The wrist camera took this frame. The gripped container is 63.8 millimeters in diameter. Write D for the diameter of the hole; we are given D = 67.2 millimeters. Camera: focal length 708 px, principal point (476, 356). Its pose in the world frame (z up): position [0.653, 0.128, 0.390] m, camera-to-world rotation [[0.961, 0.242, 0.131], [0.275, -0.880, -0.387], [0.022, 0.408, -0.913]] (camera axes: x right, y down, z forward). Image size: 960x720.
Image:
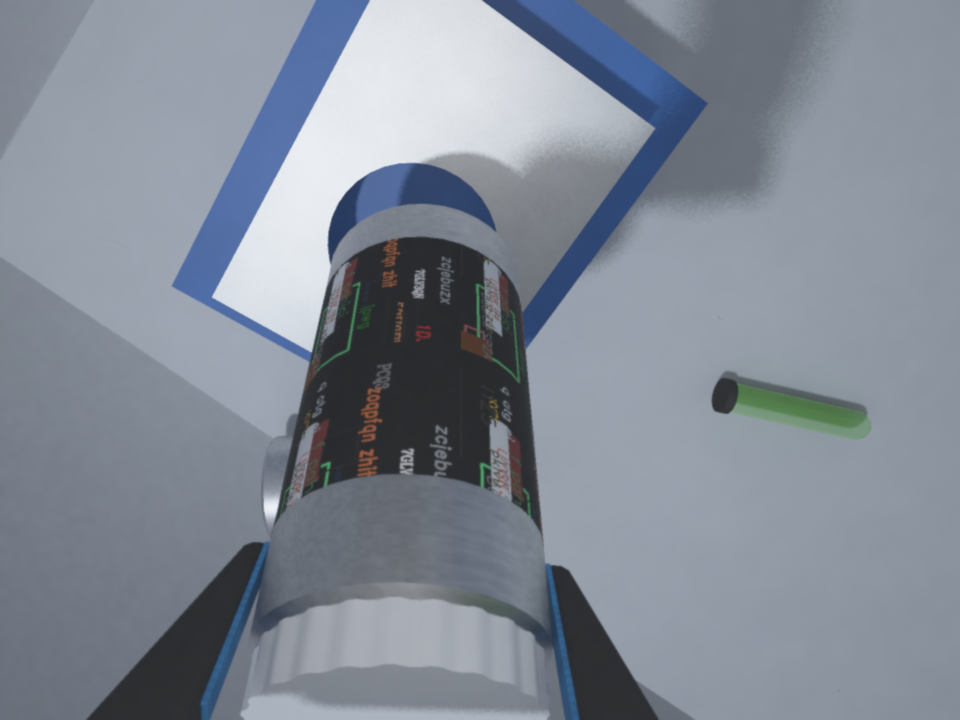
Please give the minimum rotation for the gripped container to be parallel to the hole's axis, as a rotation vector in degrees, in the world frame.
[-19, -5, 0]
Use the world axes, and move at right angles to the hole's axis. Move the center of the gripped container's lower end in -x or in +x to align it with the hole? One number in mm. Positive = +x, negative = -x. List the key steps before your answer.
Move right ≈ -6.4 mm, along [1.00, 0.07, 0.00]
Move away from the camera ≈ 1.4 mm, along [0.07, -1.00, 0.00]
x: -6.4 × 1.0 + 1.4 × 0.07 = -6.3 mm
So: -6.3
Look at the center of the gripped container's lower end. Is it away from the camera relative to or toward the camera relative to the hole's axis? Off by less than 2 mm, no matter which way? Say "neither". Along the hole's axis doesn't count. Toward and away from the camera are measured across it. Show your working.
Leading end at (425, 281), hole at (413, 249)
Gap along the axis ≈ 40.4 mm
Pushed straight in, it lands at (429, 249)
Its miss has a component of 3.4 px toward the camera
Scale that way ≈ 2.47 px/mm
Offset = 3.4 / 2.47 = 1.4 mm
So: neither
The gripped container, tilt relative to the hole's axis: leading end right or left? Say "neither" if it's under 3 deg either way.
left
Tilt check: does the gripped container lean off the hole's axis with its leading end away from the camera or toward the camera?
toward
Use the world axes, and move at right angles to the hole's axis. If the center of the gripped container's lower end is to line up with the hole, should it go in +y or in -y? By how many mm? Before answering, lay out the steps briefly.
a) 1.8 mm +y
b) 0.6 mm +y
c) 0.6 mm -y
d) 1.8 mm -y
Move right ≈ -6.4 mm, along [1.00, 0.07, 0.00]
Move away from the camera ≈ 1.4 mm, along [0.07, -1.00, 0.00]
y: -6.4 × 0.07 + 1.4 × -1.0 = -1.8 mm
So: d
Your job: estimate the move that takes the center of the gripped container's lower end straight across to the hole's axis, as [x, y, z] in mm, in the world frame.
[-6.2, -1.8, 0.0]
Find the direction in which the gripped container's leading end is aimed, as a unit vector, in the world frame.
[-0.09, 0.33, -0.94]
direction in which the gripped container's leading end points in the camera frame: [-0.01, -0.70, 0.72]
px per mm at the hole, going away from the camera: 2.5
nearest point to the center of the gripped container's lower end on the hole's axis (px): (406, 281)
